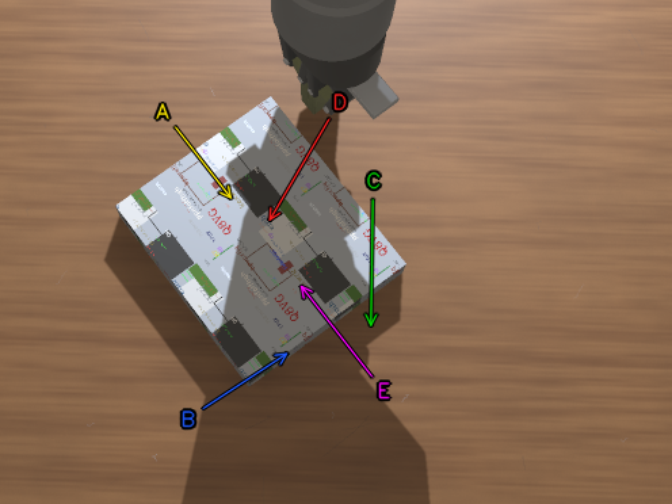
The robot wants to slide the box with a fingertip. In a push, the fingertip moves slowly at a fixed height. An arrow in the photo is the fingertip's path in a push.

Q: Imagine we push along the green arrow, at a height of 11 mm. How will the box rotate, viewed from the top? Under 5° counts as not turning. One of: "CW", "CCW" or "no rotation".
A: CW
